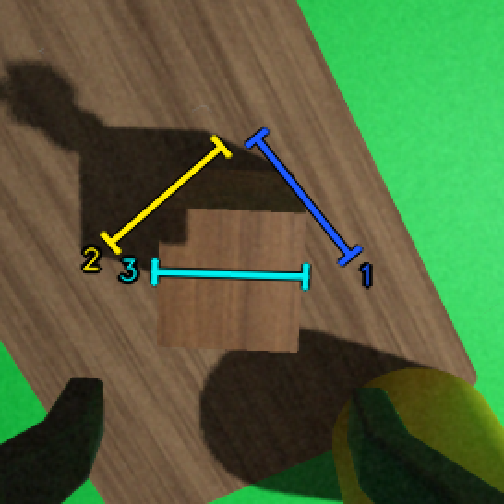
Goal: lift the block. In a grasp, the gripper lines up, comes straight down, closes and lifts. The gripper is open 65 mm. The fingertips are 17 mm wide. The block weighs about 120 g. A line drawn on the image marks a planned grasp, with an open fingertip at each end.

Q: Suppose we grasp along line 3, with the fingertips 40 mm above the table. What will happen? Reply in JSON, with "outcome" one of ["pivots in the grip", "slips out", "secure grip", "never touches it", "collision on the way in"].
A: {"outcome": "secure grip"}
